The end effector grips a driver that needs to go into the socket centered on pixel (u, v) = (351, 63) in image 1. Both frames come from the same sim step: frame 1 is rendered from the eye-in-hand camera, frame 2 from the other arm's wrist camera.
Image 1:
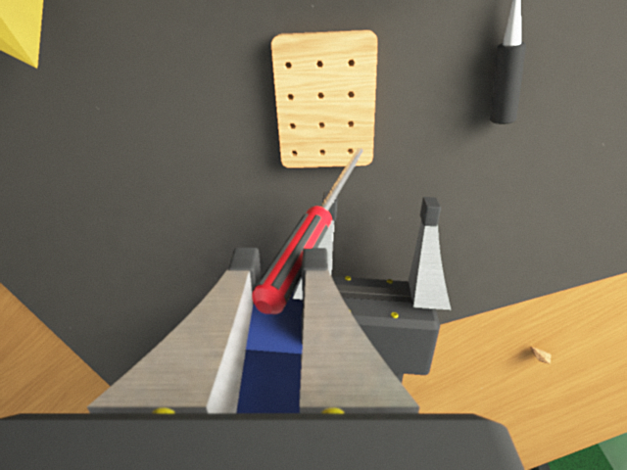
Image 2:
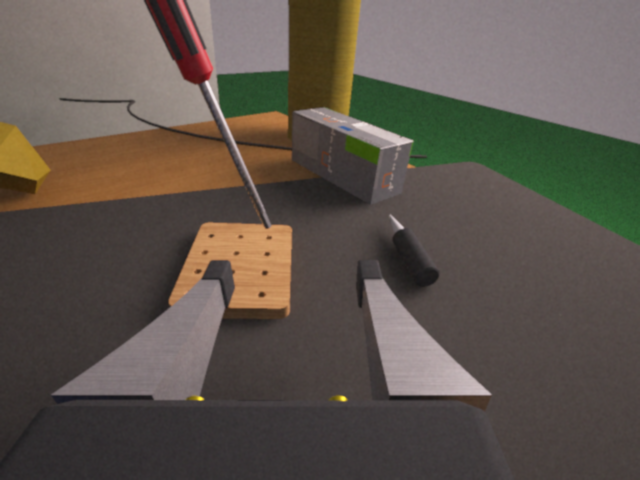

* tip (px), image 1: (360, 150)
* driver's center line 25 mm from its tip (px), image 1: (349, 168)
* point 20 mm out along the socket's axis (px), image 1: (353, 69)
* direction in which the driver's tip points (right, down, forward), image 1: [0.33, -0.56, 0.76]
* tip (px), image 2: (268, 227)
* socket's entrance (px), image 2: (268, 237)
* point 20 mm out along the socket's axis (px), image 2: (268, 212)
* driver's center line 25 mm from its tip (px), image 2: (250, 187)
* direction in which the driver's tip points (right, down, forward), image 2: [0.25, 0.74, 0.63]
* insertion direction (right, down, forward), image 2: [-0.08, 0.81, 0.58]
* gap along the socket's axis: 36.5 mm
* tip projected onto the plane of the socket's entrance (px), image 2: (269, 278)
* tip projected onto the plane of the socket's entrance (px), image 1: (355, 131)
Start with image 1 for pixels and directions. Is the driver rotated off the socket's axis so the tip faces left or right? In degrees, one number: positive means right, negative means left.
19
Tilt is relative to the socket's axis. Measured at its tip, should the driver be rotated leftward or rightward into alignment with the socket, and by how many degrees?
Leftward, 19°
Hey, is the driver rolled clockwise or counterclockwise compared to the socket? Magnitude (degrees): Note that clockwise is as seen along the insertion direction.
Can't tell exactly from this view: somewhere between 19° clockwise and 16° counterclockwise. A closer look or another angle would help.
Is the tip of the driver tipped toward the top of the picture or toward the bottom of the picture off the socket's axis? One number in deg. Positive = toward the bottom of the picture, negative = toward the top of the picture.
-4
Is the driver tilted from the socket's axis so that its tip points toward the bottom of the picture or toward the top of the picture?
up
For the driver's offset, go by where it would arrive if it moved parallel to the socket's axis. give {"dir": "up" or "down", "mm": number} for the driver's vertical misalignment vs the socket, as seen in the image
{"dir": "down", "mm": 44.1}
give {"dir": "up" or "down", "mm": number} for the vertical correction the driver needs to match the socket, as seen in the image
{"dir": "up", "mm": 44.1}
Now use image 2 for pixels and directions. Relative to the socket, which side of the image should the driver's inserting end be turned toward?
Left
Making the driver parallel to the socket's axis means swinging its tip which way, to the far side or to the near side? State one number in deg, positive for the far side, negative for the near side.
-2
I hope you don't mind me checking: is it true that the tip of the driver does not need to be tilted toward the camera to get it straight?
No
